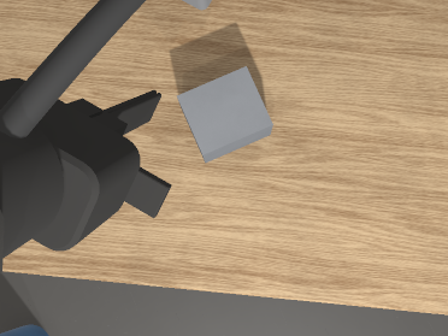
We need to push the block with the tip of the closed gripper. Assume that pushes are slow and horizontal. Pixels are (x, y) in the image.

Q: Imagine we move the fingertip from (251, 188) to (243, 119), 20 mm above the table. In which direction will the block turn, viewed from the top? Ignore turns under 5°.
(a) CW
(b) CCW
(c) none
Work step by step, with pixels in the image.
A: In the image, it goes mostly up.
The center of mass is at (225, 116).
The push's line passes right of the center of mass.
Pushing up, right of the center of mass, turns it counterclockwise.
Answer: b
